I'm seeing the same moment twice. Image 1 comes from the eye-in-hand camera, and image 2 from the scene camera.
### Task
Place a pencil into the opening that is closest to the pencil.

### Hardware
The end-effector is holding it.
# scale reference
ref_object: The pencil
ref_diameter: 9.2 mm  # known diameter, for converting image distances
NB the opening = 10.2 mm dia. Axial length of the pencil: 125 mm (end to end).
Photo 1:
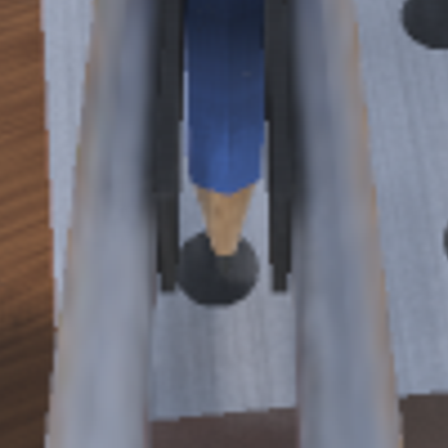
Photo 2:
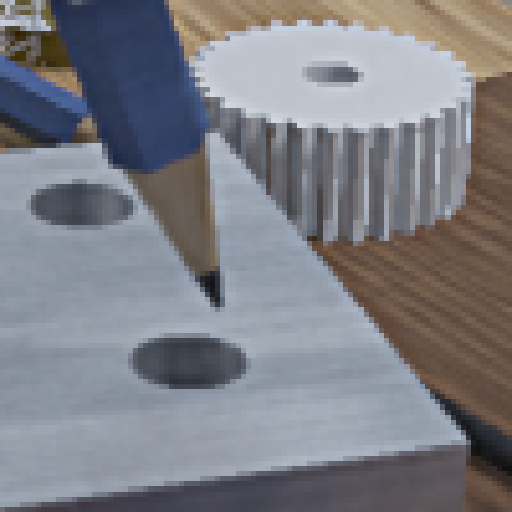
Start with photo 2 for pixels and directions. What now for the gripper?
Swing the pencil's back end 20 deg right and 5 deg away from the camera, pivoting on its bottom. Move the pencil 2.4 mm left and 1.6 mm towards the camera. Then guide it straight in.
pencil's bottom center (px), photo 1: (224, 272)
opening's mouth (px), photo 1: (216, 268)
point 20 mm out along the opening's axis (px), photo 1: (215, 191)
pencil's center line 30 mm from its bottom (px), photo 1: (224, 70)
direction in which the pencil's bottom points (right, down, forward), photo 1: [0.00, 0.81, 0.59]
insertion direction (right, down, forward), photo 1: [0.01, 0.55, 0.83]
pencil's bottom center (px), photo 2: (219, 305)
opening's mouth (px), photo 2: (188, 361)
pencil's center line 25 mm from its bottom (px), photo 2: (127, 56)
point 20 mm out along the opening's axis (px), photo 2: (198, 147)
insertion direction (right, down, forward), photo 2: [-0.07, 0.93, 0.36]
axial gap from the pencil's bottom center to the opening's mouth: 4.6 mm
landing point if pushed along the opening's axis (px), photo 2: (216, 354)
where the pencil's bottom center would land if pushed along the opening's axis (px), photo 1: (224, 288)
